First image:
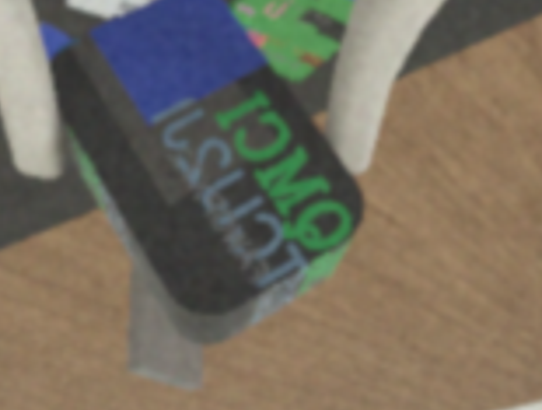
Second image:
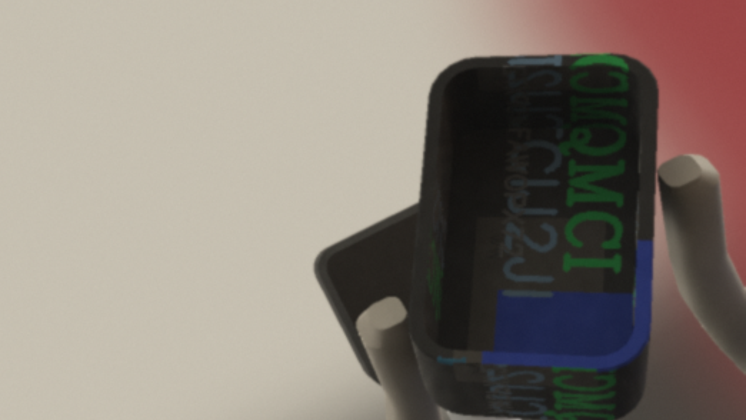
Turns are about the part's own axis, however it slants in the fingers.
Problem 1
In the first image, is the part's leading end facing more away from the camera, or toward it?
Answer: away
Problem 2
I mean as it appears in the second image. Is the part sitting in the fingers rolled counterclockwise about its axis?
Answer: no
